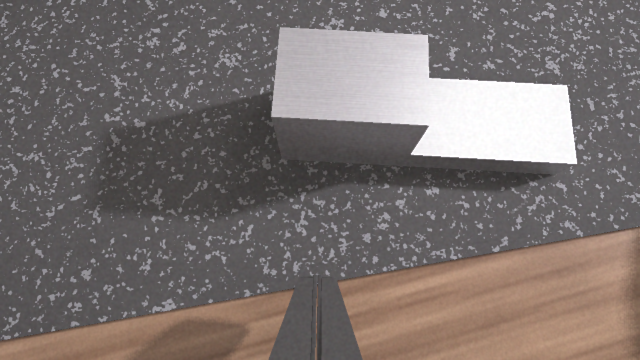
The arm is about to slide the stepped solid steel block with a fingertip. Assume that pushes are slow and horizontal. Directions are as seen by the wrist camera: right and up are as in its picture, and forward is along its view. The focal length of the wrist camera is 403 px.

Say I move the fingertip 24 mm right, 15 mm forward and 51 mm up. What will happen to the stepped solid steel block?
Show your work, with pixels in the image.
The push goes from (317, 286) to (387, 123).
In the image, it goes mostly up.
The center of mass is at (390, 110).
The push's line passes through the center of mass.
Pushing up, through the center of mass, slides it with almost no turn.
Answer: It slides along with almost no turn.
